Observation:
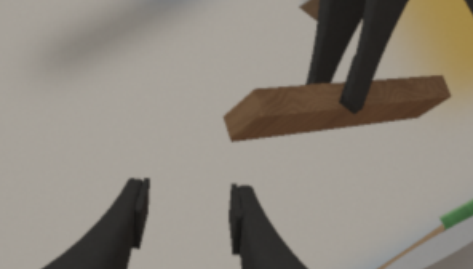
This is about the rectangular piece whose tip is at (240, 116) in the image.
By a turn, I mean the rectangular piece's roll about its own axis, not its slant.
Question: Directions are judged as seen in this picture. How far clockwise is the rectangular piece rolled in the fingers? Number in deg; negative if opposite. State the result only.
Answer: -8
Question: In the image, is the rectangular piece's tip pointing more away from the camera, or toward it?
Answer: toward
